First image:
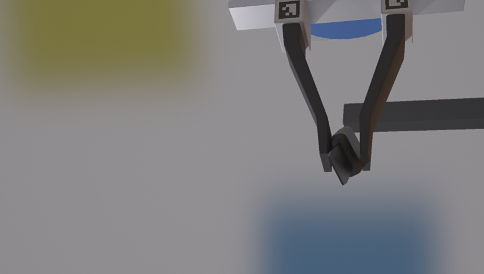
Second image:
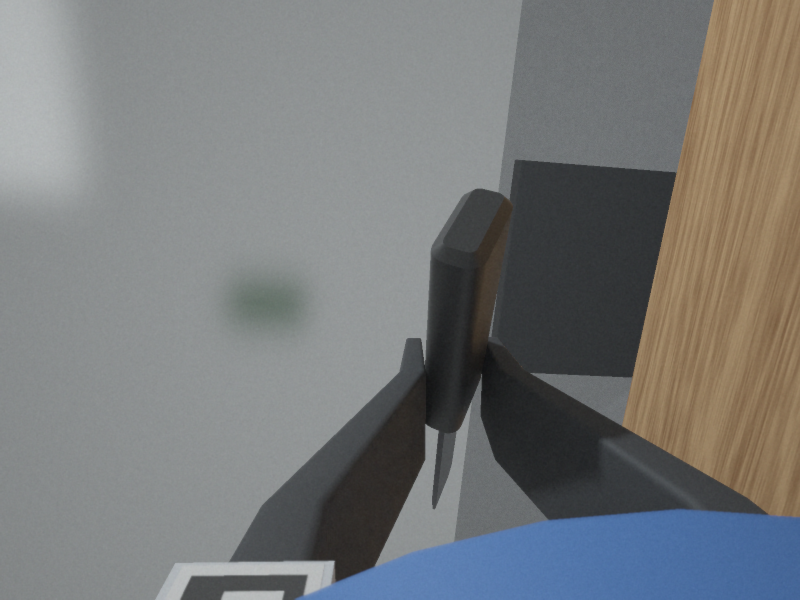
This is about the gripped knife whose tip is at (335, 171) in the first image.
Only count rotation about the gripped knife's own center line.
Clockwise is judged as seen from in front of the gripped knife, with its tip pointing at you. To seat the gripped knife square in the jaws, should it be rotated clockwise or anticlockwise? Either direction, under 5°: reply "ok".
Clockwise
